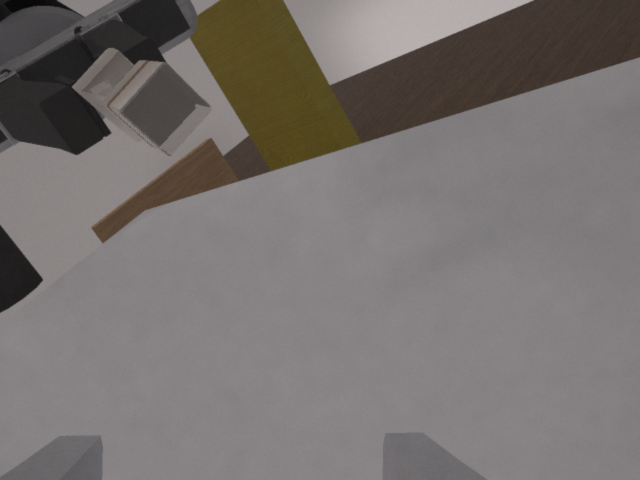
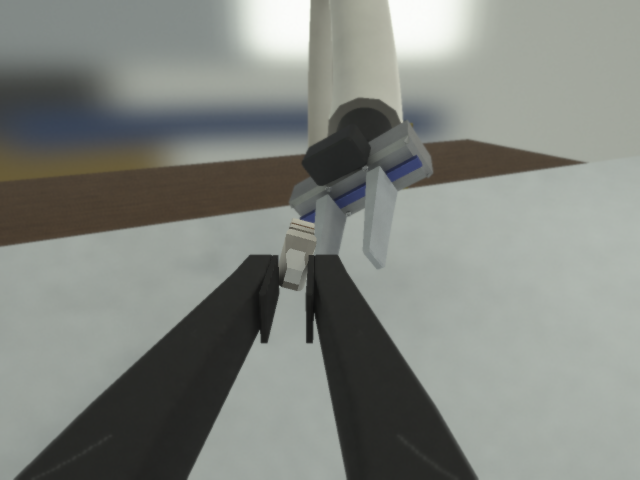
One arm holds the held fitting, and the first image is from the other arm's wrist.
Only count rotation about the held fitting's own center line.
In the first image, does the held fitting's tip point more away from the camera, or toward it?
Toward
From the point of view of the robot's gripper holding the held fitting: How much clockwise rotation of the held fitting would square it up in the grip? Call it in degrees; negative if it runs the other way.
-15
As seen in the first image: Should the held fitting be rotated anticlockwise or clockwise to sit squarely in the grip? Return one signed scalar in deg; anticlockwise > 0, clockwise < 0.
-15
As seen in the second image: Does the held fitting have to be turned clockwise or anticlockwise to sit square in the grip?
Anticlockwise
